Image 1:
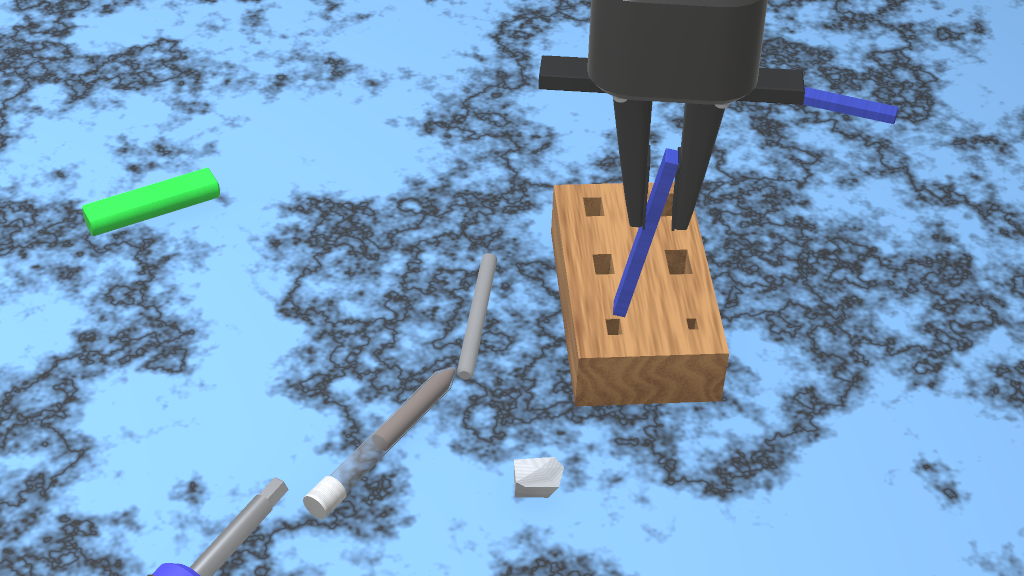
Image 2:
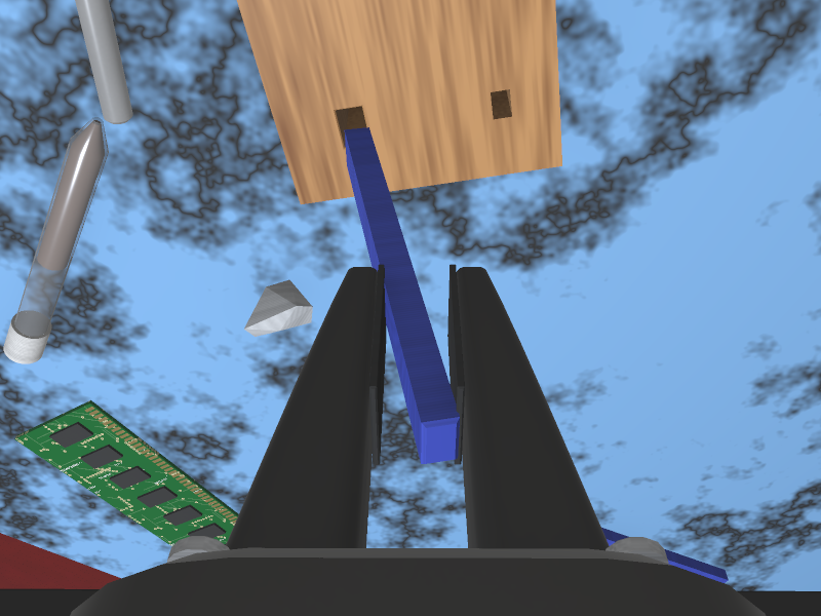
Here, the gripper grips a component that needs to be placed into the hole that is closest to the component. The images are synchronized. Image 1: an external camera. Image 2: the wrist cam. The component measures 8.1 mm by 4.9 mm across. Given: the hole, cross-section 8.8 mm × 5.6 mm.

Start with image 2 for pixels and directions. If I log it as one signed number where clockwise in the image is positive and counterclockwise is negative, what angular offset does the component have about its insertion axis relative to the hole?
9°

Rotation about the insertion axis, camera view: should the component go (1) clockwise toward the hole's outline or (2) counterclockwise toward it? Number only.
2

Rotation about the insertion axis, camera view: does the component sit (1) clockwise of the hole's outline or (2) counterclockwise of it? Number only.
1

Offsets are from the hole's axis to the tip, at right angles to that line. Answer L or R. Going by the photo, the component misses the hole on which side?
R

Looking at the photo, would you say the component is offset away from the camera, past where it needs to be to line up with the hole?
No

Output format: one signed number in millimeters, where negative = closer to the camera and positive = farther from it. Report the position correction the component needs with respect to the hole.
0.8

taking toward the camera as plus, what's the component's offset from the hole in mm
+0.8 mm

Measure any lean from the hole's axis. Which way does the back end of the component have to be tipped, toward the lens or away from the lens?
Away from the lens

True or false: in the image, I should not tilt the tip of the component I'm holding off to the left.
True

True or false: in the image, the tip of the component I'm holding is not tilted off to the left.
False

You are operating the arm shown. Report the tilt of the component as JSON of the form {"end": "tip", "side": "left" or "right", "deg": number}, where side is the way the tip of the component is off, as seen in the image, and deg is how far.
{"end": "tip", "side": "left", "deg": 10}
